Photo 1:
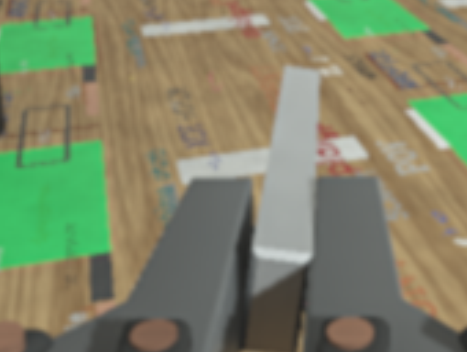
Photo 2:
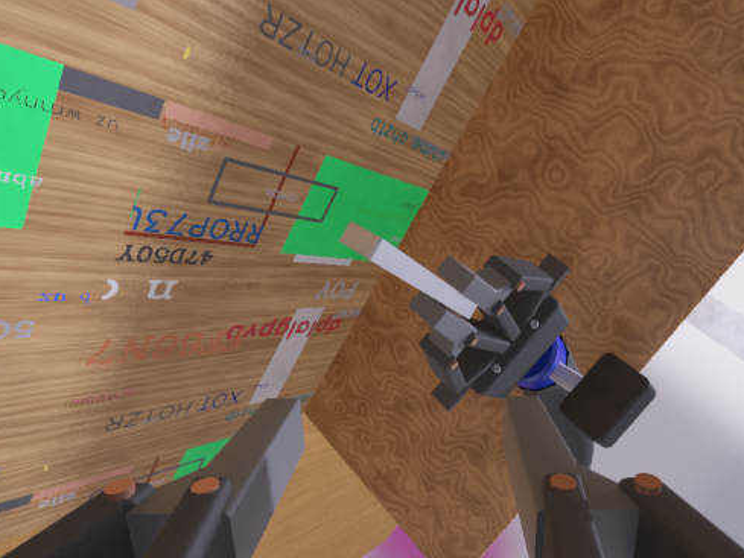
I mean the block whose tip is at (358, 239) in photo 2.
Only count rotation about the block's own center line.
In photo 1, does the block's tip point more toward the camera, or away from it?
away
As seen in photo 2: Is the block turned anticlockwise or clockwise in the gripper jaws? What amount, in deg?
anticlockwise, 9 deg
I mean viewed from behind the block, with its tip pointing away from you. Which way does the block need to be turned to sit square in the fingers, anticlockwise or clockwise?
anticlockwise
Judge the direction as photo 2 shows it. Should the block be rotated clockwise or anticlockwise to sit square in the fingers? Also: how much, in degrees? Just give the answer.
clockwise, 9 deg
